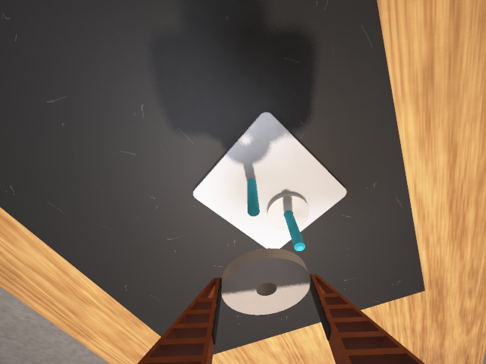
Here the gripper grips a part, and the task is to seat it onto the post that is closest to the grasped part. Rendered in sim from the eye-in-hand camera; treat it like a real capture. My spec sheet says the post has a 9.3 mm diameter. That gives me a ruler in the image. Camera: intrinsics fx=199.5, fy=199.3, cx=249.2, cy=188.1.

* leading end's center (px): (264, 278)
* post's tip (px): (253, 212)
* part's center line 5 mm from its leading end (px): (266, 287)
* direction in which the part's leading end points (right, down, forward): [-0.09, -0.49, 0.87]
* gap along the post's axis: 0.0540 m
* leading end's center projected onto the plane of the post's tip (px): (258, 219)
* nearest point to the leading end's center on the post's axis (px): (257, 270)
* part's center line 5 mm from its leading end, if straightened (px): (265, 287)
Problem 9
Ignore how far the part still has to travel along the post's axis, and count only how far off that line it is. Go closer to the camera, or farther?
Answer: Closer.
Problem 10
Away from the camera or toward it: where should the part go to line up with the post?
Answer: Toward it
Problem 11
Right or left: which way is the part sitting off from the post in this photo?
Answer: right
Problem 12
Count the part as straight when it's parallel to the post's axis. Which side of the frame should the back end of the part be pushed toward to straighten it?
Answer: Left
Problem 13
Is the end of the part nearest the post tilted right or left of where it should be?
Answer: left
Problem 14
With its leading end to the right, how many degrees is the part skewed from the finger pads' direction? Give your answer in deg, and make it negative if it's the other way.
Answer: -4
